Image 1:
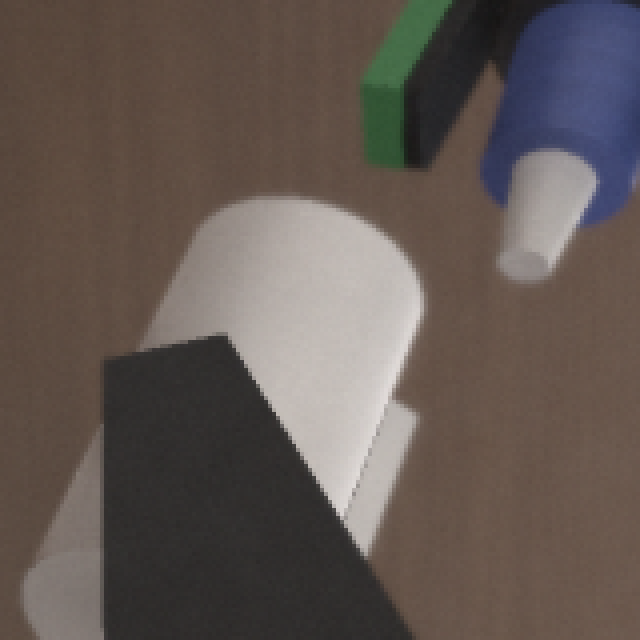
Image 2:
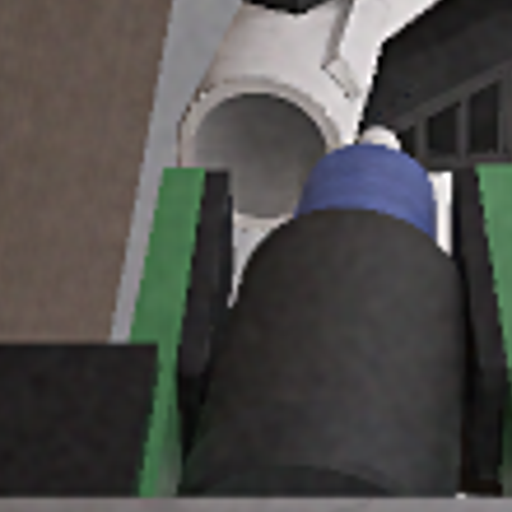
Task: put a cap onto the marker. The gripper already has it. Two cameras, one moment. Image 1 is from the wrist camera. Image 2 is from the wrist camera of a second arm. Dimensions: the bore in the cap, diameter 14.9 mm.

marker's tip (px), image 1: [523, 265]
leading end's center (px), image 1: [302, 282]
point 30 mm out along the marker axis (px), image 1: [425, 543]
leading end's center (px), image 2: [260, 157]
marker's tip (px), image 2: [378, 146]
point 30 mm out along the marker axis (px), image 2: [398, 21]
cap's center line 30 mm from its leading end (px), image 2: [299, 55]
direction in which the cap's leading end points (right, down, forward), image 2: [-0.12, 0.46, -0.88]
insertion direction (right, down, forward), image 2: [-0.11, 0.52, -0.85]
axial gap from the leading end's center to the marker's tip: 13.5 mm
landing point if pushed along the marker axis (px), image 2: [241, 221]
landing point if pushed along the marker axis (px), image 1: [351, 169]
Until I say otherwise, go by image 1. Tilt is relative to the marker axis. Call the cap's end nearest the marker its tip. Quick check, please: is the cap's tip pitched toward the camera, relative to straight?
No
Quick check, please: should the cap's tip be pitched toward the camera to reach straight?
Yes
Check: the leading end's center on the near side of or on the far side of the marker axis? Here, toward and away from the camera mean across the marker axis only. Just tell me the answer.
near side
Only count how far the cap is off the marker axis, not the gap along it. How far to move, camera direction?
5.1 mm away from the camera.
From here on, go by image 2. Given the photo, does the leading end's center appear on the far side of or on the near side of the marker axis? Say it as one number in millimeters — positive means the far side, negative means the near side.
11.8
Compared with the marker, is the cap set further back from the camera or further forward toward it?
Further back
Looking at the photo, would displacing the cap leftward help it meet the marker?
No
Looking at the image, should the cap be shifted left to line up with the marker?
No
